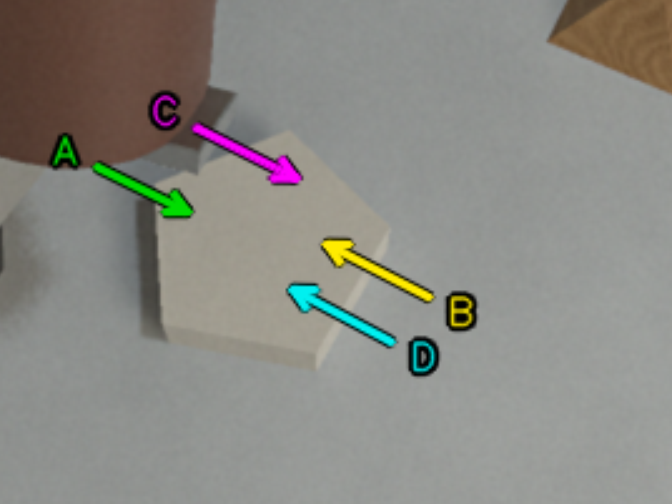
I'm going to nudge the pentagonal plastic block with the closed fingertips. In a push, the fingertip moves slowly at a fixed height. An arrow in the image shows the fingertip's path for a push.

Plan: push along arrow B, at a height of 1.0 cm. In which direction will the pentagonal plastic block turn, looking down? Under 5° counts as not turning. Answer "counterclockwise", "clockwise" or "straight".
counterclockwise

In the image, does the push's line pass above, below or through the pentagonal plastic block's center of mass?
Above it

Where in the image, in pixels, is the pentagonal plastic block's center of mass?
(264, 251)

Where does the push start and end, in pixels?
From (429, 297) to (326, 244)
